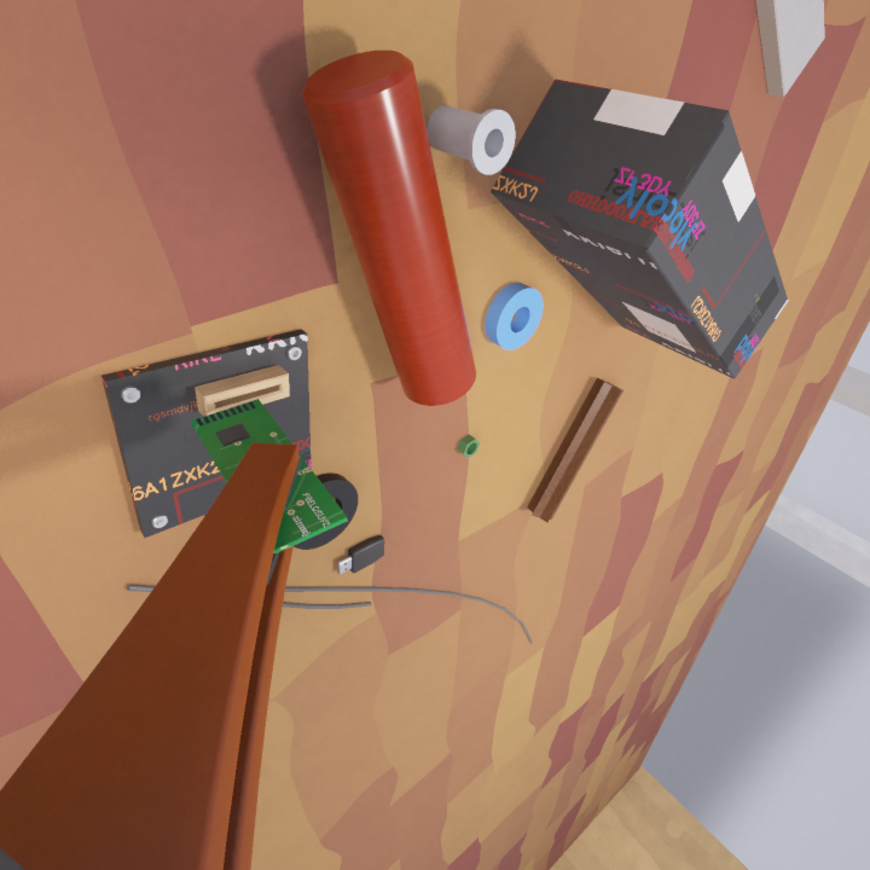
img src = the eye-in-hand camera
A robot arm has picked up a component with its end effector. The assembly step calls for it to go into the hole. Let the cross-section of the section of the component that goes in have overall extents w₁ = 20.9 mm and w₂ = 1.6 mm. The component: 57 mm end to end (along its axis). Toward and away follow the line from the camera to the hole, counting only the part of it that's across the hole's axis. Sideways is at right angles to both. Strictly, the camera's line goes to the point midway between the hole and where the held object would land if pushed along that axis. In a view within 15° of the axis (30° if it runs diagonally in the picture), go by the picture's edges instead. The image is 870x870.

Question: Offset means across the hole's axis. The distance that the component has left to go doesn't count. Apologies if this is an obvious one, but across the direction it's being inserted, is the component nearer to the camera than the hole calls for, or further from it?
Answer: nearer
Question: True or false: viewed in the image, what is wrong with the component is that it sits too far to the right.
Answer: False
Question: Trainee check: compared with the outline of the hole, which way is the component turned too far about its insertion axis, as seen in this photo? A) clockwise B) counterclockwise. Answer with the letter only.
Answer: B
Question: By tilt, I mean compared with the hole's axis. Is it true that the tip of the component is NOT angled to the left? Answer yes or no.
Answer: yes
